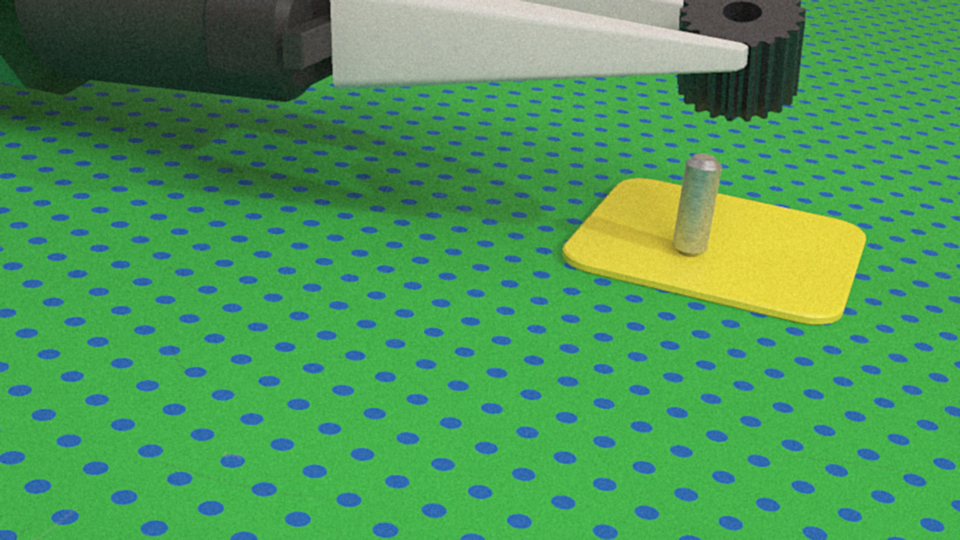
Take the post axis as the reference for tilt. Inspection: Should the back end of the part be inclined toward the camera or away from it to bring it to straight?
The back end should be inclined 20.0° away from the camera.
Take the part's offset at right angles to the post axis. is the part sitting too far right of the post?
yes
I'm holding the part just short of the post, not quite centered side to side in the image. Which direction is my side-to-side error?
Rightward.
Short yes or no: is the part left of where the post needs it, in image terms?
No
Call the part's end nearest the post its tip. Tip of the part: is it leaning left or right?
Right.
